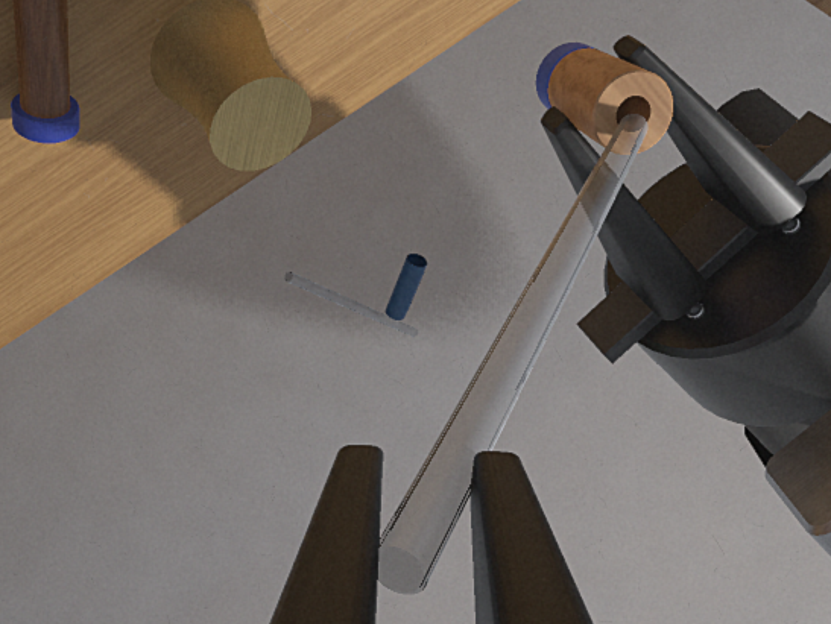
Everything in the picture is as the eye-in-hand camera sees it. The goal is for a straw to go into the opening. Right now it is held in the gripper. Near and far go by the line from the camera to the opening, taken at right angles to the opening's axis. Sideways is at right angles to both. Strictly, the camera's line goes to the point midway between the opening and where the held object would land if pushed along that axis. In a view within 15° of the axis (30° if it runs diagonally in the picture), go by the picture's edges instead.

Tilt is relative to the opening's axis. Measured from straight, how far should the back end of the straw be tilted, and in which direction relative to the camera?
26°, away from the camera
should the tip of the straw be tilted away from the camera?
no
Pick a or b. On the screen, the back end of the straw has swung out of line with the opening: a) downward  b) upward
a
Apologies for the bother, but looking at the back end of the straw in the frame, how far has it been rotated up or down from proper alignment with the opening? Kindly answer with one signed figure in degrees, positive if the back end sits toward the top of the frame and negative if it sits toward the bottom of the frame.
-19°
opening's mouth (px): (633, 113)
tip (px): (633, 127)
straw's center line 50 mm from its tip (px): (585, 217)
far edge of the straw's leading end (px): (644, 136)
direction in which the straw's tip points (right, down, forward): [0.37, -0.48, 0.79]
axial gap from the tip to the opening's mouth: 1.7 mm
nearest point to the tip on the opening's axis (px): (636, 115)
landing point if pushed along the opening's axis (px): (630, 125)
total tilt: 32 deg
